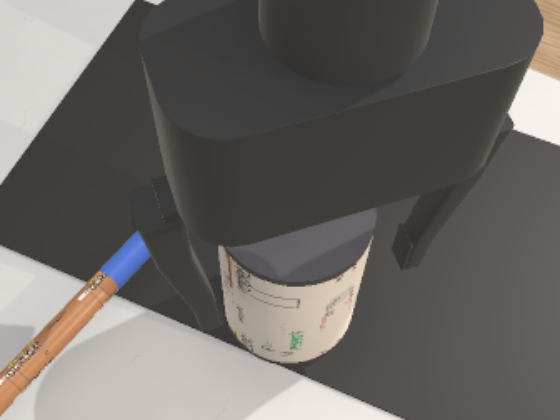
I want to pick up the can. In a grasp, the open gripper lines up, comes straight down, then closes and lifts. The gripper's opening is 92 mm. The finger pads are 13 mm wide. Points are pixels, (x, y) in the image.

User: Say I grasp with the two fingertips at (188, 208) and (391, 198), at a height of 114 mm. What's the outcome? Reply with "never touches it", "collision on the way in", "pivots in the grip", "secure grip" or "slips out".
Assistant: never touches it
